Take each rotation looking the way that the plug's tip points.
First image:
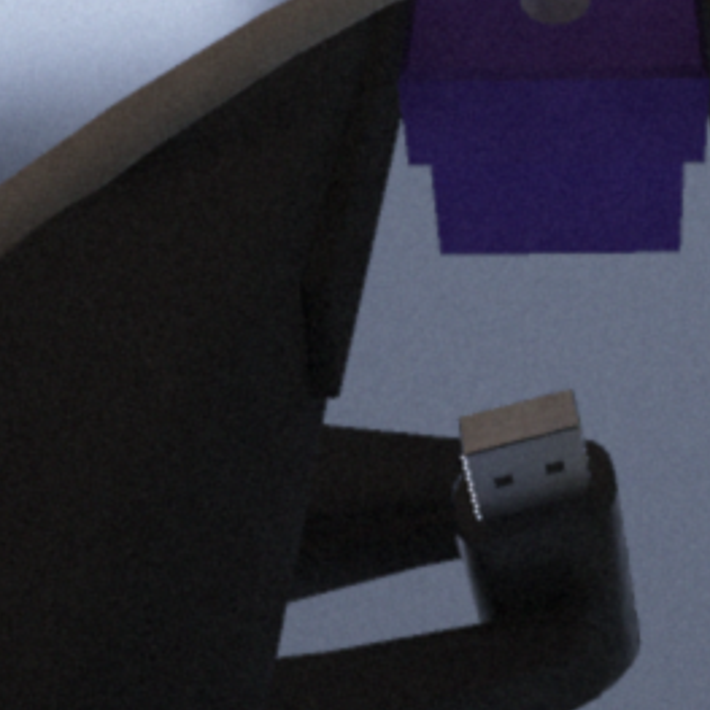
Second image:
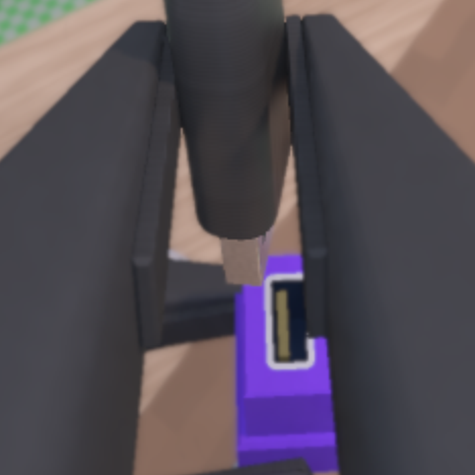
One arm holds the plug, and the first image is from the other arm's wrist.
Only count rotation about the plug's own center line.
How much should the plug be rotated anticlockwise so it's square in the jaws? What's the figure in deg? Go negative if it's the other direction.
12
